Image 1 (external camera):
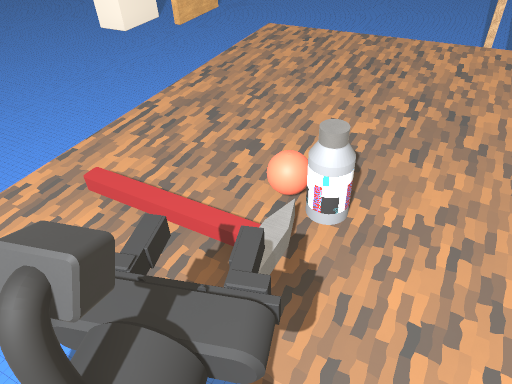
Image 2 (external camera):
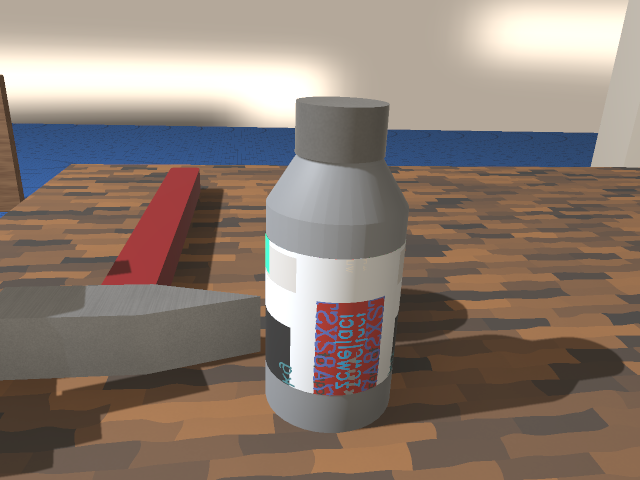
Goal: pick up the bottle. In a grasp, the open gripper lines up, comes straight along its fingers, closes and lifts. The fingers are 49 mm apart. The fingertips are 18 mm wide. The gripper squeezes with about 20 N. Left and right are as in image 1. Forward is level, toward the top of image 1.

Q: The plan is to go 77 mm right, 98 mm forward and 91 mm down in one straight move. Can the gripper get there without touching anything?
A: No
